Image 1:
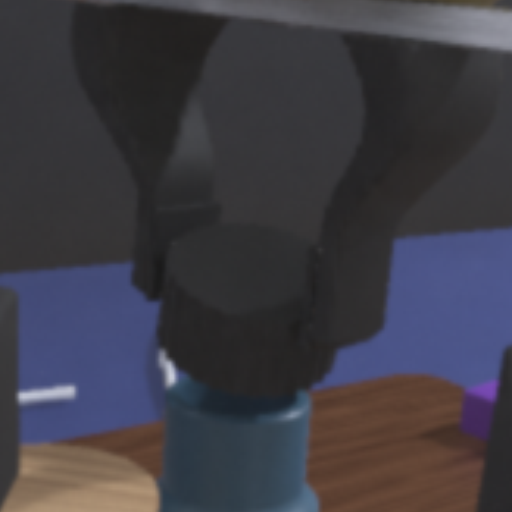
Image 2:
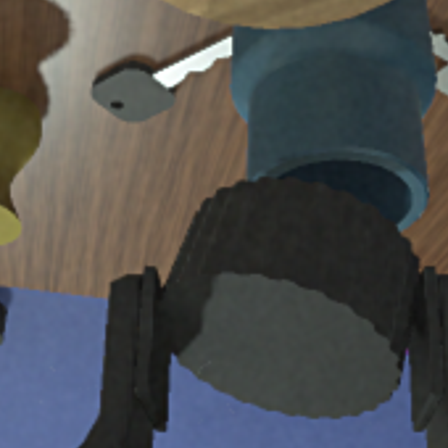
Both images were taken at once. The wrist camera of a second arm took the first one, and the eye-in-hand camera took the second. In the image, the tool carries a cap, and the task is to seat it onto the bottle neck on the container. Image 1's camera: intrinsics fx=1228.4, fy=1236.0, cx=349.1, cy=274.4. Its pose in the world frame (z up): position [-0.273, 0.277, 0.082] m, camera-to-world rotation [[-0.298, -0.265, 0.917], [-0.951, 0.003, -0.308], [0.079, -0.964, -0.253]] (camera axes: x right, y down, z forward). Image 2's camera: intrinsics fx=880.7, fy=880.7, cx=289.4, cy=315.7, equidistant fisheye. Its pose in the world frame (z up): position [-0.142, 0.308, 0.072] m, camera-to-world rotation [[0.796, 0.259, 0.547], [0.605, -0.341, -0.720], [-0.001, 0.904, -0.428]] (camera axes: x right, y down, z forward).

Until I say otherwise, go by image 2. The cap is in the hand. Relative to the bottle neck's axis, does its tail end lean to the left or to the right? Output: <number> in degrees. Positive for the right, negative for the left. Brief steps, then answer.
Leading end at (304, 260)
10 mm back along its center line: (284, 323)
If it were straight, that would be at (305, 332)
The difference has a component of 20.3 px to the left
At about 8.15 px/mm, that's 20.3 / 8.15 = 2.5 mm
Its tail end leans asin(2.5 / 10) = 14° that way, so its leading end points to the right
So: -14
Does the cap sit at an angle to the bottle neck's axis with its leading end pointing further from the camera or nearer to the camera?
Further
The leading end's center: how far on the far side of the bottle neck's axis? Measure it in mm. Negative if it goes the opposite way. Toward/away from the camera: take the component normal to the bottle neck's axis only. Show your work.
Image 2: leading end at (304, 260), bottle neck at (337, 203)
Image 1: leading end at (246, 342), bottle neck at (238, 393)
Let g be the gap along the axis, d the offset away from image 2's camera, and s the offset to the right in image 2
s ≈ -4.5 mm
In image 2 it looks 7.2 mm out along the axis: 0.84 g + 0.54 d + 0.01 s = 7.2
In image 1 it looks 0.8 mm across the axis (right is positive): 0.6 d - 0.8 s = 0.8
Solving: g = 11.6 mm, d = -4.7 mm
So: -4.7
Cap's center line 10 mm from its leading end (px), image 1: (256, 292)
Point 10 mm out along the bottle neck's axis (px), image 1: (242, 339)
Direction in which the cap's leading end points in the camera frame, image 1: [-0.20, 0.85, 0.50]
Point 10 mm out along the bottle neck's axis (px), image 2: (339, 266)
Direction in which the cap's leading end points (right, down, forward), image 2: [0.26, -0.80, 0.54]
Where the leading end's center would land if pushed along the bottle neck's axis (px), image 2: (304, 185)
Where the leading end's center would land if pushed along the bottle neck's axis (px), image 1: (242, 407)
